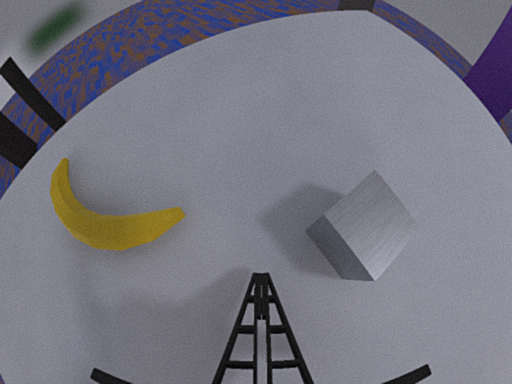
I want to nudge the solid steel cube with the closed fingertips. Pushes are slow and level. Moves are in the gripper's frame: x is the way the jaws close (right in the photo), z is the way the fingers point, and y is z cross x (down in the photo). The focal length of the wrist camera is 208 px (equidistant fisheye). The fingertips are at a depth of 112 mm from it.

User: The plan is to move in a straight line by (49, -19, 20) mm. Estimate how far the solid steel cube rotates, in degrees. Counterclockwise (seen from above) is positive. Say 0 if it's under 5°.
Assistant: -16

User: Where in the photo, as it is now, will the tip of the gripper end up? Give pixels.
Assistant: (338, 227)

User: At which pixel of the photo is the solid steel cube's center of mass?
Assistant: (359, 229)

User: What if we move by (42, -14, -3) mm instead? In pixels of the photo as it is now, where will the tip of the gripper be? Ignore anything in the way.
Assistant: (338, 257)

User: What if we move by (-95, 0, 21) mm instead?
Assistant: (132, 244)

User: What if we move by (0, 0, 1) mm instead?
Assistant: (260, 273)

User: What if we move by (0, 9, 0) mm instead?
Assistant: (260, 284)
